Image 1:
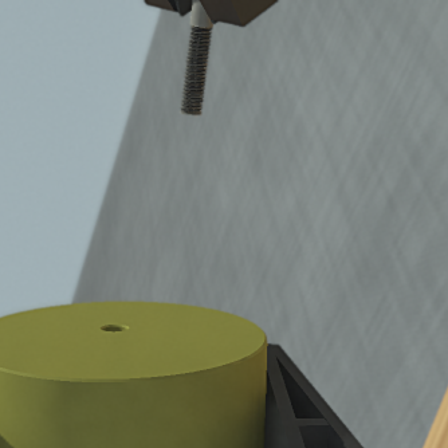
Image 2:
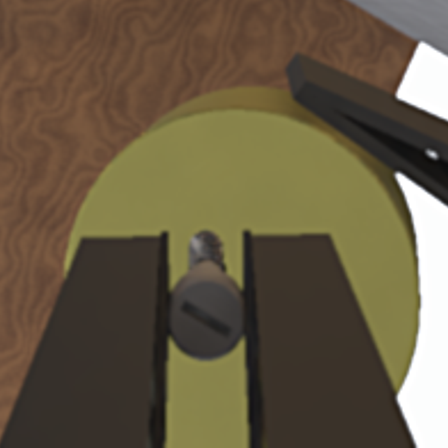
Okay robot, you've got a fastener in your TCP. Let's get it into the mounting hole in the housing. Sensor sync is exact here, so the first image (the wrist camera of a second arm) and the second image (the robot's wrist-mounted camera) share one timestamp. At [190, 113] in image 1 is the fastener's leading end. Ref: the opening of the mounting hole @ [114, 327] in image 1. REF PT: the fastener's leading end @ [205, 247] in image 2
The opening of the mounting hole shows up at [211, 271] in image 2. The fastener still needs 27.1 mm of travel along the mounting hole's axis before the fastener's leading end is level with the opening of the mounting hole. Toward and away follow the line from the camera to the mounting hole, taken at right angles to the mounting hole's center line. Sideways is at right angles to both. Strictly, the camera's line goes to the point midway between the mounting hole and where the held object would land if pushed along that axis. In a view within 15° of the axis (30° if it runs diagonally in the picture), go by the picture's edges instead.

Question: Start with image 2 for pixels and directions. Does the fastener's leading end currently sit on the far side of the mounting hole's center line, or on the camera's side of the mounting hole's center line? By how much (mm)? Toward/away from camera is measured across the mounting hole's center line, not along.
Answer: 10.3 mm to the camera's side
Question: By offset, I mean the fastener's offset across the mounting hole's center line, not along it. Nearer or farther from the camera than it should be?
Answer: nearer
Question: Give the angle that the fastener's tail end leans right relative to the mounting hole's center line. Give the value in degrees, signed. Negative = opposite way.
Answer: 7
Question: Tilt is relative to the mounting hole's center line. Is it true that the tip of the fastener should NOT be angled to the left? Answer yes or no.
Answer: yes
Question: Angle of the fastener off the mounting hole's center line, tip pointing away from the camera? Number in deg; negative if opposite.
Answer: 6
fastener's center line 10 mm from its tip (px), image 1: [200, 31]
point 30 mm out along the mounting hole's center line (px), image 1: [110, 92]
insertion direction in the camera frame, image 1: [0.02, 0.95, 0.31]
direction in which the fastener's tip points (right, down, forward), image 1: [-0.09, 0.90, 0.42]
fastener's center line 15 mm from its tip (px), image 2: [206, 296]
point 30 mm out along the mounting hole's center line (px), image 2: [157, 375]
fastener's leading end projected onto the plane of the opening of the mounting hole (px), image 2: [245, 179]
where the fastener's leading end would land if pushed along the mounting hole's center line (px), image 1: [189, 321]
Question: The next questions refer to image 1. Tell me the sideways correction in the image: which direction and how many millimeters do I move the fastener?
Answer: Left, 10.0 mm
